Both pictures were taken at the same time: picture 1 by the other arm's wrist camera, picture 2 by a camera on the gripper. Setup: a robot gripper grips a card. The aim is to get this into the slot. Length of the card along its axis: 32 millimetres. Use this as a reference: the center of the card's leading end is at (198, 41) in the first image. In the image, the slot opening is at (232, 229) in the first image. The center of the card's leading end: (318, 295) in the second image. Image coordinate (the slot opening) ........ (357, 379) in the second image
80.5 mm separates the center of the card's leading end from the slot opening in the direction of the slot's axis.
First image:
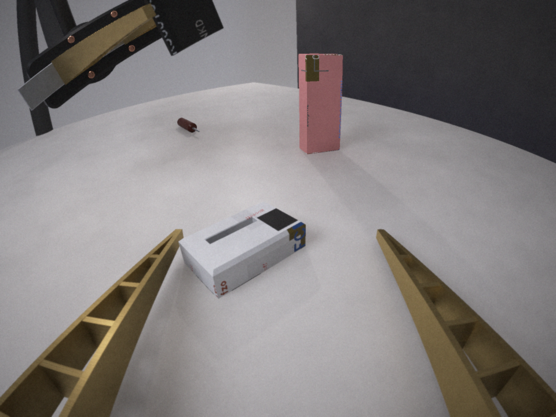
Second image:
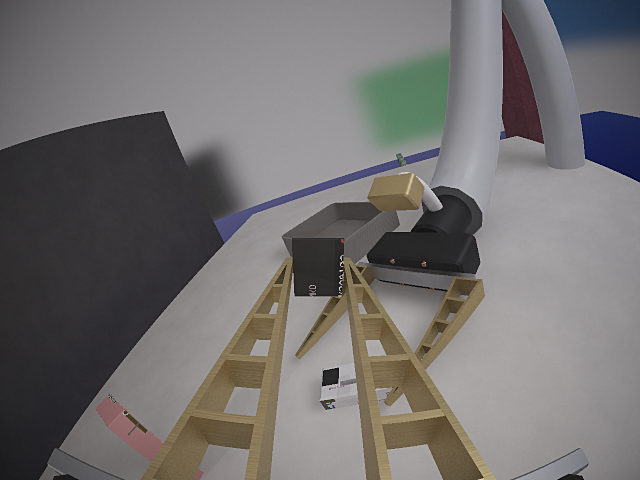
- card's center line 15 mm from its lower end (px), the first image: (182, 5)
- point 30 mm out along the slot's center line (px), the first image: (224, 167)
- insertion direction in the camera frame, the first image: [0.03, 0.85, 0.52]
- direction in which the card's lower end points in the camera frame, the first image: [0.29, 0.66, 0.69]
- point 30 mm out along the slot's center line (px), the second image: (344, 352)
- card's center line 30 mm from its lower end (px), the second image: (318, 242)
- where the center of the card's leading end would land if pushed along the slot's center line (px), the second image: (361, 386)
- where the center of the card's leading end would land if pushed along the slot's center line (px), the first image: (220, 225)
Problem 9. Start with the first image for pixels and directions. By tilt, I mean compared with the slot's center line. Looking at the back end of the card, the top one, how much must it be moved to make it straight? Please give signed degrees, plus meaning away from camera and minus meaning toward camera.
+10°
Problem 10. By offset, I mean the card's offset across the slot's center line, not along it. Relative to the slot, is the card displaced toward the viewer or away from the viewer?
Away from the viewer
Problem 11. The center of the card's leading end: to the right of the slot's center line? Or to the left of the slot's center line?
left
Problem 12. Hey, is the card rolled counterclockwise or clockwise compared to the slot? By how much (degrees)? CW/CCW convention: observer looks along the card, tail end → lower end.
counterclockwise, 4 degrees
